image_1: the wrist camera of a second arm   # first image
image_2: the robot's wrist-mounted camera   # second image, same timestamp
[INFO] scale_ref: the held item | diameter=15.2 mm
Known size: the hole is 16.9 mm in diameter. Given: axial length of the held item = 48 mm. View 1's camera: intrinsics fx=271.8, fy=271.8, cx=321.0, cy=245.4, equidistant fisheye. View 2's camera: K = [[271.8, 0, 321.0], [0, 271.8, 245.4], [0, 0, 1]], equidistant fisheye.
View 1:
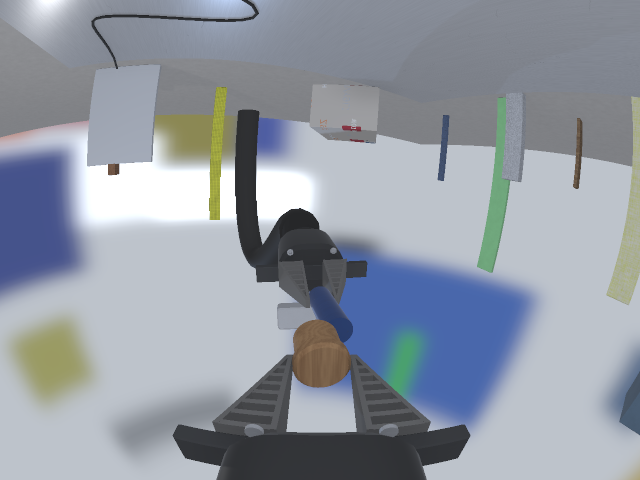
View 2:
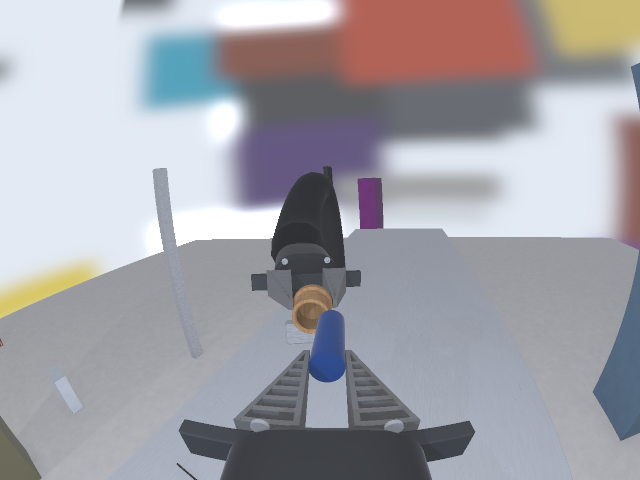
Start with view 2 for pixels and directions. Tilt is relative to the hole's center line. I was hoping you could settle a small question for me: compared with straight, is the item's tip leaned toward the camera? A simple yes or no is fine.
No
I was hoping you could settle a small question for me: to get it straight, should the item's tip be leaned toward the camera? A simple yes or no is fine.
Yes
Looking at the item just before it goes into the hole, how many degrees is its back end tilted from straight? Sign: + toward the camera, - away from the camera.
+3°
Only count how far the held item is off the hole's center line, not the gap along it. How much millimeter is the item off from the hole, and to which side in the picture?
12 mm to the right
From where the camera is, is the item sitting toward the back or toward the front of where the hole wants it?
back
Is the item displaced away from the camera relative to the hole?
Yes
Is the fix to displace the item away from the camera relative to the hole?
No
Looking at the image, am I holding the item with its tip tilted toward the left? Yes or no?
No
